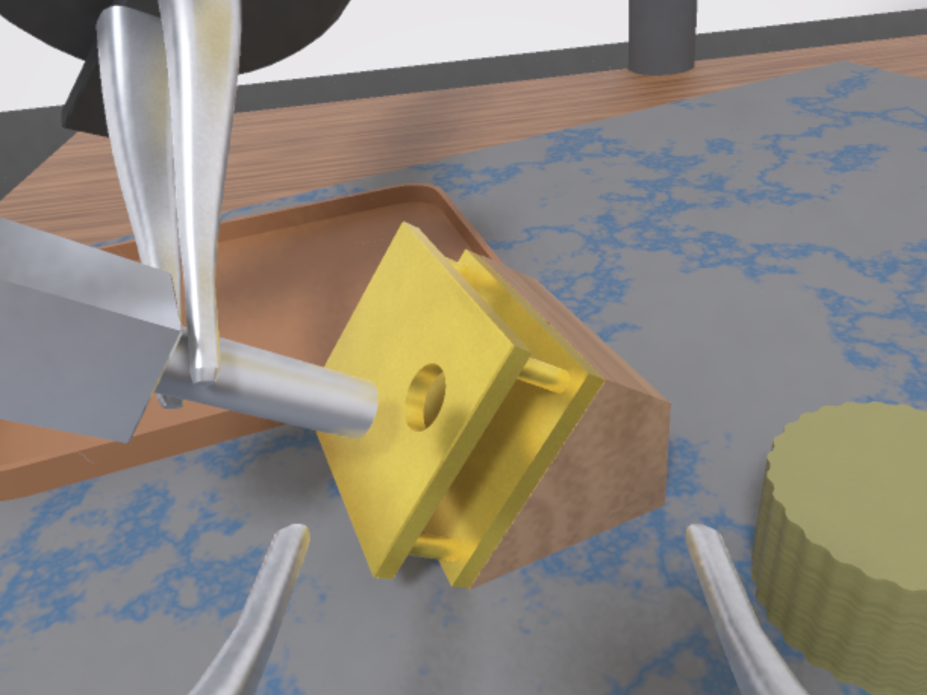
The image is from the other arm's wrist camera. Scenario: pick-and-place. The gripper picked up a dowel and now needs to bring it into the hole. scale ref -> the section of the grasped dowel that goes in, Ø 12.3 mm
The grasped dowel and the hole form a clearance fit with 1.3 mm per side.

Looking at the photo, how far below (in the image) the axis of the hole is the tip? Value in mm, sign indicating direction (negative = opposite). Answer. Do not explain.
6
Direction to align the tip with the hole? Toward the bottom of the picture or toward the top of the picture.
Up
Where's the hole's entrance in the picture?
(424, 397)
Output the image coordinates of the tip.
(361, 409)
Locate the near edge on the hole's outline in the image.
(443, 401)
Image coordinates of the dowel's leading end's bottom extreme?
(353, 439)
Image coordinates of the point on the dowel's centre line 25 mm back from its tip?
(244, 379)
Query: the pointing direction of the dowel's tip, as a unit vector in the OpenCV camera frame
[0.76, 0.29, 0.58]
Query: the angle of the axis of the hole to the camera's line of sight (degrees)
58
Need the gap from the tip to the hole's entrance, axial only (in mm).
12
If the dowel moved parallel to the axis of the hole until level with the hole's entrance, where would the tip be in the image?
(409, 422)
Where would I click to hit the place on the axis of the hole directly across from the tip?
(377, 383)
